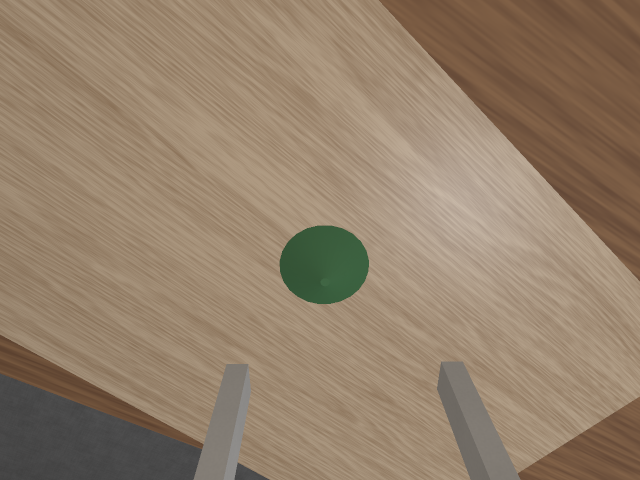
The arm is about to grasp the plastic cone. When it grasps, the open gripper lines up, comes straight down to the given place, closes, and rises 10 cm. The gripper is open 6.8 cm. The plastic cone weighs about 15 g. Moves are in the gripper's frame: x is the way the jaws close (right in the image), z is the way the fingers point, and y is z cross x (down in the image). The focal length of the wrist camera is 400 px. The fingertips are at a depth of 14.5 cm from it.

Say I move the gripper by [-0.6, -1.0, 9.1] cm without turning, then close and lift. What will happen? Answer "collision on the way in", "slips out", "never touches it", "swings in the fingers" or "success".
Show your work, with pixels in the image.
Open fingertips: [262, 243] and [383, 242]
Their height above the table: 1.4 cm
Way in: clear.
Between the pads: nothing. They close 0.5 cm short of it.
Answer: never touches it

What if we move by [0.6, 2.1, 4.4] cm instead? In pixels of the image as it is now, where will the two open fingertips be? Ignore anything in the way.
[278, 342] and [418, 340]

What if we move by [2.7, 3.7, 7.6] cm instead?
[321, 327] and [439, 325]
